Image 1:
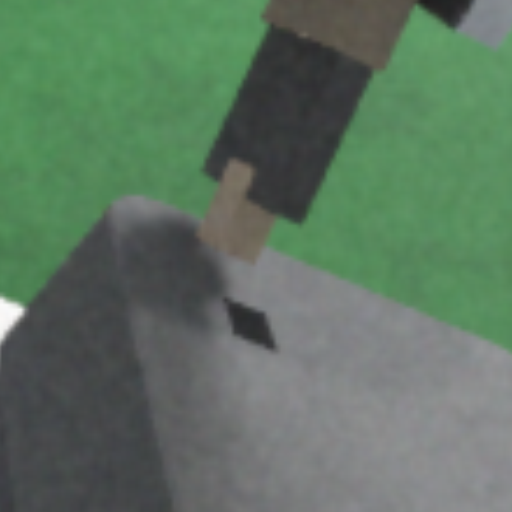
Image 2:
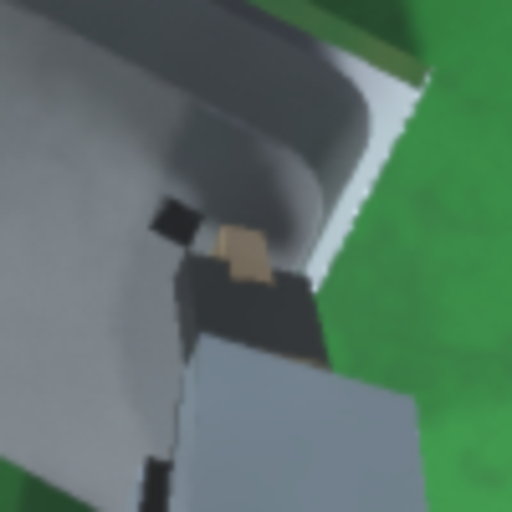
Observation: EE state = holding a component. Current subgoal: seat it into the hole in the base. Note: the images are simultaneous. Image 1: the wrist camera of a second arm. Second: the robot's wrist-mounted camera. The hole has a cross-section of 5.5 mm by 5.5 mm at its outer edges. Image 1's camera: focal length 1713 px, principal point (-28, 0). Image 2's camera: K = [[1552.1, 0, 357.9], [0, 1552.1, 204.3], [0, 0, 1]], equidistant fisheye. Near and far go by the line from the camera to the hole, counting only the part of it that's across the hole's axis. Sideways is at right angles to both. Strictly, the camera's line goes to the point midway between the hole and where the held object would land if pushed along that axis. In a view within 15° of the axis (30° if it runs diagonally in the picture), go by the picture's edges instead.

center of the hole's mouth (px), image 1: (250, 324)
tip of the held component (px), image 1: (225, 250)
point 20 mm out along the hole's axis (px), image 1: (375, 189)
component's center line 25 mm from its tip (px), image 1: (327, 29)
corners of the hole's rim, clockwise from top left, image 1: (222, 295), (265, 313), (278, 353), (234, 335)
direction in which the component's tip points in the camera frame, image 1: [-0.42, 0.91, 0.03]
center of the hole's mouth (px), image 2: (175, 222)
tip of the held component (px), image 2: (235, 243)
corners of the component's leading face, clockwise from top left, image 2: (222, 223), (263, 231), (248, 263), (208, 255)
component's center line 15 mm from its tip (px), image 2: (252, 334)
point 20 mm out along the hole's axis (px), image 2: (108, 311)
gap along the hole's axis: 2 mm
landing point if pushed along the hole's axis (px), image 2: (241, 235)
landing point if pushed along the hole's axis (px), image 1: (213, 263)
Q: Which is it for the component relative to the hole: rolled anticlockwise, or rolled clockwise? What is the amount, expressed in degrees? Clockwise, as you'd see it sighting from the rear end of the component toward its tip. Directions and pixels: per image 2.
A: Unclear from this view: probably between 14° clockwise and 15° anticlockwise. A closer look or another angle would help.
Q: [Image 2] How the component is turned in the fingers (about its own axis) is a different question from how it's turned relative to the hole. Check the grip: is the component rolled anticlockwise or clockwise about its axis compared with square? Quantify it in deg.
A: Hard to tell from this view: probably between 9° clockwise and 20° anticlockwise. I'd look again from closer, or from another side.
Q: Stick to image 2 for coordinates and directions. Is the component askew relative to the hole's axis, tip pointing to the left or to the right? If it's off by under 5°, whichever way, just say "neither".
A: left
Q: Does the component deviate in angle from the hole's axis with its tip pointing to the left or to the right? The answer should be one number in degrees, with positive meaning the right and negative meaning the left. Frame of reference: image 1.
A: 17
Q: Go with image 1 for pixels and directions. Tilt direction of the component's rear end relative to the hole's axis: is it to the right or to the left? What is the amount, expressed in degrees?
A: left, 17°
